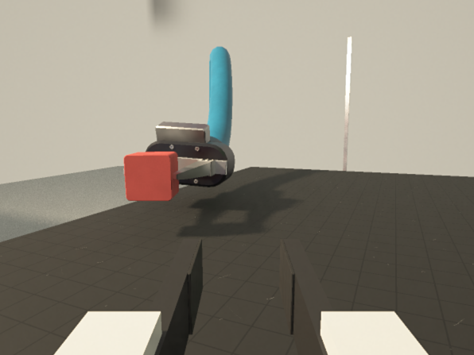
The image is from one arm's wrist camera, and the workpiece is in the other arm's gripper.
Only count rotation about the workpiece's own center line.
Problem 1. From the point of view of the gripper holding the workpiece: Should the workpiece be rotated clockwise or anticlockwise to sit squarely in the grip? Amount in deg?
Anticlockwise, 3.8°
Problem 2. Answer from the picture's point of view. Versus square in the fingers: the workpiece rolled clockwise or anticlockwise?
Anticlockwise
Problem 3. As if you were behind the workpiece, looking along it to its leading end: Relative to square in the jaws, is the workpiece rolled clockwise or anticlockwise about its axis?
Clockwise
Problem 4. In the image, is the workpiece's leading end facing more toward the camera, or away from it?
Toward
